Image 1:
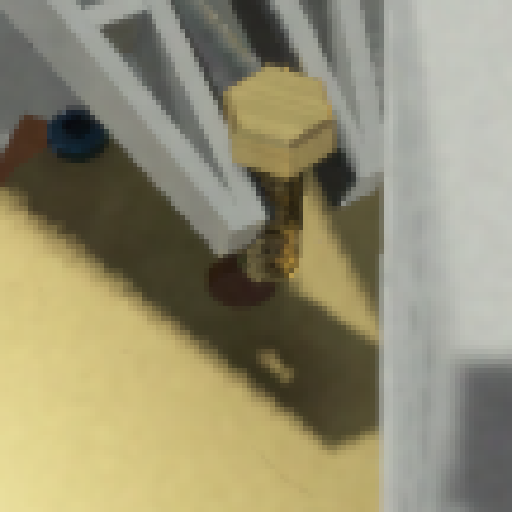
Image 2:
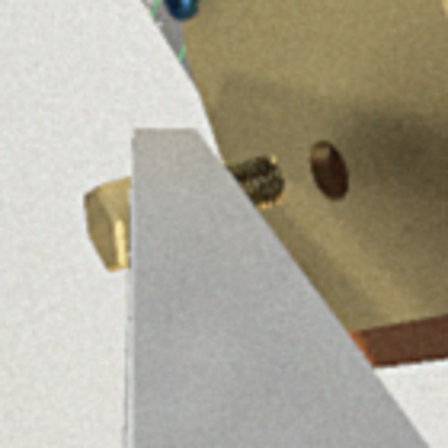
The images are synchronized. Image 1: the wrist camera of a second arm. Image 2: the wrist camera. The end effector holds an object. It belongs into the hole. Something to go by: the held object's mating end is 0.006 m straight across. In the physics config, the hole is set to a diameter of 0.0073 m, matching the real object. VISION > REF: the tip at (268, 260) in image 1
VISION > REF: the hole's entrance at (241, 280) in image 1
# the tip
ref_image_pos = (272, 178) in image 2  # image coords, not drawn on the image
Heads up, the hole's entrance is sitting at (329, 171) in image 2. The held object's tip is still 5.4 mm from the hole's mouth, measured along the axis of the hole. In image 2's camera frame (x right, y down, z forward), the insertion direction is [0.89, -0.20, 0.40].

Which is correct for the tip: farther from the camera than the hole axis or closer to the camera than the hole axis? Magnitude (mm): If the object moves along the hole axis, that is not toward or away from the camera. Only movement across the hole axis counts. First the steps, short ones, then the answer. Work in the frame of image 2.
Image 2: tip at (272, 178), hole at (329, 171)
Image 1: tip at (268, 260), hole at (241, 280)
Let g be the gap along the axis, d the offset away from image 2's camera, and s the offset downward in image 2
s ≈ -1.0 mm
In image 2 it looks 6.4 mm out along the axis: 0.83 g + 0.56 d = 6.4
In image 1 it looks 2.7 mm across the axis (right is positive): 0.91 d + 0.41 s = 2.7
Solving: g = 5.4 mm, d = 3.4 mm
So: farther, 3.4 mm
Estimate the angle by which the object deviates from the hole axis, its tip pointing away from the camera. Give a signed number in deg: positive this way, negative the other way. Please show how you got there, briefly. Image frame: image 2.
Tip at (272, 178)
20 mm back along its center line: (117, 225)
If it were straight, that would be at (121, 223)
The difference has a component of 4.5 px farther from the camera
At about 3.8 px/mm, that's 4.5 / 3.8 = 1.2 mm
Its tail end leans asin(1.2 / 20) = 3° that way, so its tip points closer to the camera
So: -3
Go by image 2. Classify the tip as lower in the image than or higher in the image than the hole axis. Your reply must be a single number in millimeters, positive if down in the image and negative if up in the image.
-1.0
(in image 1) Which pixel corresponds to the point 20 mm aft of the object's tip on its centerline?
(278, 118)
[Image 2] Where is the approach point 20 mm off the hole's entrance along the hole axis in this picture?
(180, 215)
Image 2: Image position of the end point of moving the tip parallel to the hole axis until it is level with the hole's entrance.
(310, 167)
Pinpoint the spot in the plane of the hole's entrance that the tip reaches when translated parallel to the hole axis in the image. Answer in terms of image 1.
(269, 297)
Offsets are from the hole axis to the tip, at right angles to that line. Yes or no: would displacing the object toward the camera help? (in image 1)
No
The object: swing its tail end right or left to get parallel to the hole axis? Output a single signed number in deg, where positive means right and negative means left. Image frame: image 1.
-3
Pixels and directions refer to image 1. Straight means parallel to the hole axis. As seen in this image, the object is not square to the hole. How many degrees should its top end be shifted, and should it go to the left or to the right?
3 degrees, to the left
